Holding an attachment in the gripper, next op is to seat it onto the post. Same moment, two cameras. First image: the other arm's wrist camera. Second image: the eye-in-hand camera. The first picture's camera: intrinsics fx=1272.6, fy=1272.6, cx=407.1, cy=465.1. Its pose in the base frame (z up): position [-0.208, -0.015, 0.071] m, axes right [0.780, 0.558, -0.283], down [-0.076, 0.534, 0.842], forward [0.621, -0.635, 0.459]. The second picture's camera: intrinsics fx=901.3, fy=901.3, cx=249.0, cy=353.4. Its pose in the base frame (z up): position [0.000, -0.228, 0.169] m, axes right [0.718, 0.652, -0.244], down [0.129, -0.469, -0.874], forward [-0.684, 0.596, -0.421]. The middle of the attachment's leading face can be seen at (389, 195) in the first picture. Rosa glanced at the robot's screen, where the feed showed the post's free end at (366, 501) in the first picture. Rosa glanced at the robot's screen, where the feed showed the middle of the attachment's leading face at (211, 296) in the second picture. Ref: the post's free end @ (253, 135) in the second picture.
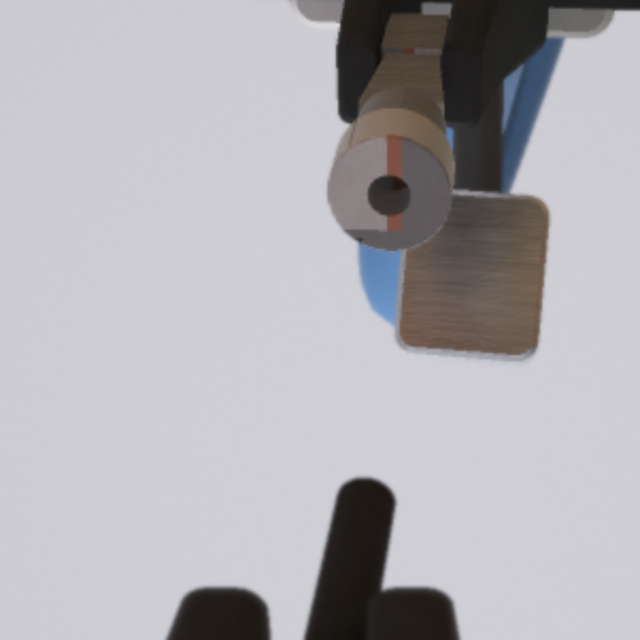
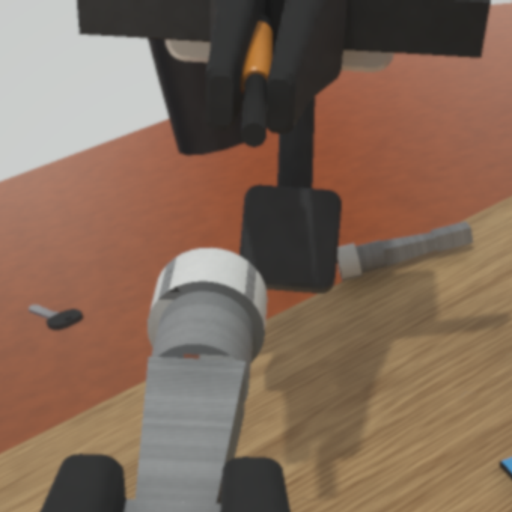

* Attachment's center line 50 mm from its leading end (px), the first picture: (413, 68)

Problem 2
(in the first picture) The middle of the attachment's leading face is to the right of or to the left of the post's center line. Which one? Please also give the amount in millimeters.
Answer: Left, 5 mm
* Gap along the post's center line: 69 mm

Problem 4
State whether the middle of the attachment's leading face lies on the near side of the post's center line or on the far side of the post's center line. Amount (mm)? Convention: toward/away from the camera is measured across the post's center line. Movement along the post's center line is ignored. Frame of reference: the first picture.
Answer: Far side, 3 mm
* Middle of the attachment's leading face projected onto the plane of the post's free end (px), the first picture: (308, 512)
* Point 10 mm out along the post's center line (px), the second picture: (253, 153)

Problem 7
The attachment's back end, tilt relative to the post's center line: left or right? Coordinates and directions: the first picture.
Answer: Left
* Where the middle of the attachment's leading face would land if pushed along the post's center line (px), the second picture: (228, 126)

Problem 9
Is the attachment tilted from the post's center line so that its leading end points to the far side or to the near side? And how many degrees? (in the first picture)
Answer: 0°
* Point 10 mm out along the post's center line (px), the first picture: (378, 437)
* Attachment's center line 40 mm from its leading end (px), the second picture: (183, 476)
